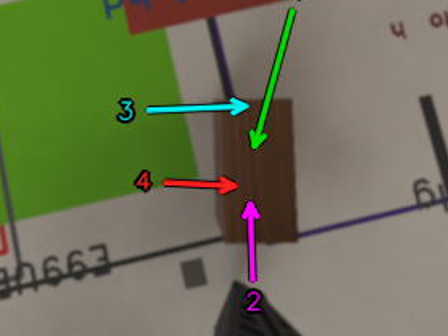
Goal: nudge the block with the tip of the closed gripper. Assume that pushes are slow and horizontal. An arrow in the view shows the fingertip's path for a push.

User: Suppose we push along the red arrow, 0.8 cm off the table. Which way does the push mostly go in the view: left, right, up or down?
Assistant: right

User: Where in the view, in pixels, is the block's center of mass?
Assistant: (250, 162)

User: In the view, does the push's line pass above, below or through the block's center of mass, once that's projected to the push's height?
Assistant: Below it

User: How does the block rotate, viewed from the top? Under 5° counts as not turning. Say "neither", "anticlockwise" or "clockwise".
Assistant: anticlockwise
